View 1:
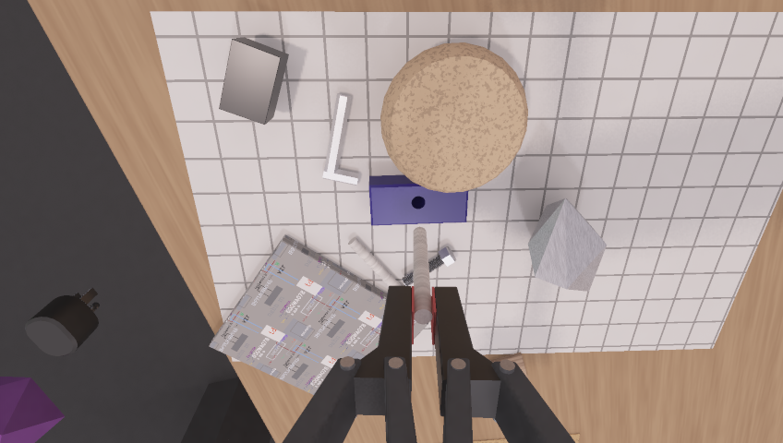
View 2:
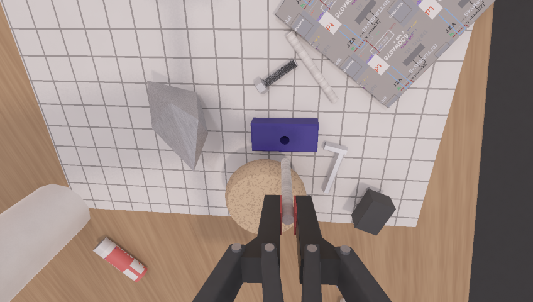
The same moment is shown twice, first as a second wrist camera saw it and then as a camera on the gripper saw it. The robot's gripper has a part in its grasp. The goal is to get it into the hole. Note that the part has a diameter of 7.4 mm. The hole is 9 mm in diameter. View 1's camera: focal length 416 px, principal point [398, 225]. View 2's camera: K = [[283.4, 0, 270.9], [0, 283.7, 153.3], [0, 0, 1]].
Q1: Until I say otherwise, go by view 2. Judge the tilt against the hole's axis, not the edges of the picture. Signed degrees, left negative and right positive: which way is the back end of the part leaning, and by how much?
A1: +4°
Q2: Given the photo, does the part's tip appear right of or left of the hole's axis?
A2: Right
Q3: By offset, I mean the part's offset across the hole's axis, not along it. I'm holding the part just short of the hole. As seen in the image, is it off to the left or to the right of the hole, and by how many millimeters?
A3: To the right, 2.8 mm
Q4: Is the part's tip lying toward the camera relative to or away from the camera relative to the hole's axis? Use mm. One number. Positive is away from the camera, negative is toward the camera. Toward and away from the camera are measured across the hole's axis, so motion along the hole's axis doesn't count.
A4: +0.2
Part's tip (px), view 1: [419, 232]
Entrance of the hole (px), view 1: [418, 202]
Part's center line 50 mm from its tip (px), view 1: [421, 284]
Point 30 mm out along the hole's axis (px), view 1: [422, 222]
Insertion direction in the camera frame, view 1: [-0.04, -0.44, 0.90]
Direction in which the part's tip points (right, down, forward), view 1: [0.03, -0.44, 0.90]
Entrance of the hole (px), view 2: [284, 140]
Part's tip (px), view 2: [285, 161]
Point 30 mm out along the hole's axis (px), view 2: [283, 154]
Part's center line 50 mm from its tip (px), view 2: [287, 197]
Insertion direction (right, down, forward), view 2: [0.09, -0.44, 0.89]
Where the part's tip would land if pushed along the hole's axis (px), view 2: [287, 140]
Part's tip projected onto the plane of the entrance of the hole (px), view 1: [414, 202]
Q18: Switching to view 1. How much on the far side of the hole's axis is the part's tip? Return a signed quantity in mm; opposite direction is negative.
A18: -0.9
